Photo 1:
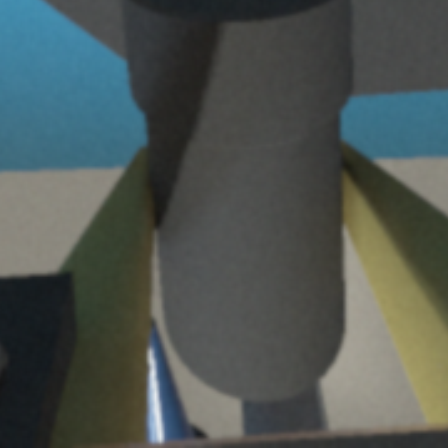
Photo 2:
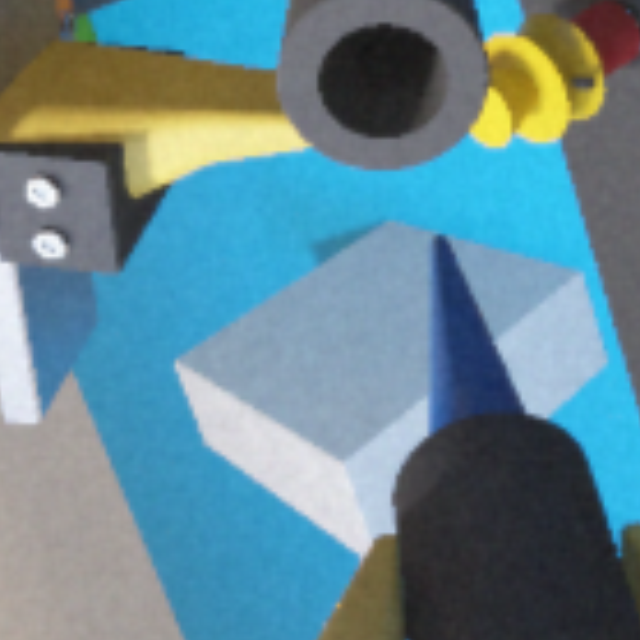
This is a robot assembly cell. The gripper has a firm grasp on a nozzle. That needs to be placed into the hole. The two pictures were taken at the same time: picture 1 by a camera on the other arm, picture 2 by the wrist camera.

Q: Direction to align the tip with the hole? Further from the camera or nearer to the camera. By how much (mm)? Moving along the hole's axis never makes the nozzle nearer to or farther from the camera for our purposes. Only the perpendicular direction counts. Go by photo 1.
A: nearer, 6 mm
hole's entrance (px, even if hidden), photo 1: (252, 302)
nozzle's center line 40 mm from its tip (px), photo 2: (512, 581)

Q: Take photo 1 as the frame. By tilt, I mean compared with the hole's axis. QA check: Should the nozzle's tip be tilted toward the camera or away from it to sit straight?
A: The tip should be tilted 4° away from the camera.

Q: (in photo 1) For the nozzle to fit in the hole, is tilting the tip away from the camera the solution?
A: Yes
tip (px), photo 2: (439, 242)
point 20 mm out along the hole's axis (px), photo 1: (259, 427)
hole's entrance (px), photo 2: (383, 82)
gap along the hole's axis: 9 mm

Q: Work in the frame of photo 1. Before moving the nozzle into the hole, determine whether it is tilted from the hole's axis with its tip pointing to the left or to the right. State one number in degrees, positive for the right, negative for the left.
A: -2

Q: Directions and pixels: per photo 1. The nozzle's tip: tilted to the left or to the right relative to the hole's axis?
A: left
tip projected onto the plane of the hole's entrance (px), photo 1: (144, 268)
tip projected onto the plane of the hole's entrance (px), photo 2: (434, 192)

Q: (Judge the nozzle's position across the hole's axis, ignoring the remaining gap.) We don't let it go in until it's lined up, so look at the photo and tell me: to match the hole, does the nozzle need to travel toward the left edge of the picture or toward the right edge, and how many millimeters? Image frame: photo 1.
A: Toward the right edge, 14 mm
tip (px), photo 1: (149, 322)
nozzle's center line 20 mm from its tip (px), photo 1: (165, 425)
